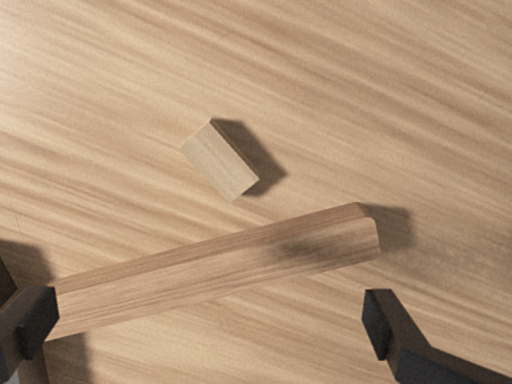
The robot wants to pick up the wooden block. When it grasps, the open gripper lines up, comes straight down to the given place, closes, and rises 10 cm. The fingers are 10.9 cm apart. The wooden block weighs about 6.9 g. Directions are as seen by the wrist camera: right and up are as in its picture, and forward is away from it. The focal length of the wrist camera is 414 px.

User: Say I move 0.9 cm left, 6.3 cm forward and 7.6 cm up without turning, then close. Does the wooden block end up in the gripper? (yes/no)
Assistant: no

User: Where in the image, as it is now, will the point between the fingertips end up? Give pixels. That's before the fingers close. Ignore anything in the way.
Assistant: (208, 121)

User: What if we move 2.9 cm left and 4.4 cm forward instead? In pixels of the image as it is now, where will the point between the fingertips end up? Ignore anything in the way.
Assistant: (160, 277)

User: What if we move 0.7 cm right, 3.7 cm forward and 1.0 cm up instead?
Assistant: (237, 258)

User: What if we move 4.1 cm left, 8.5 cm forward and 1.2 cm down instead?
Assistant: (156, 284)

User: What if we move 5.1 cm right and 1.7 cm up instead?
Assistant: (354, 255)
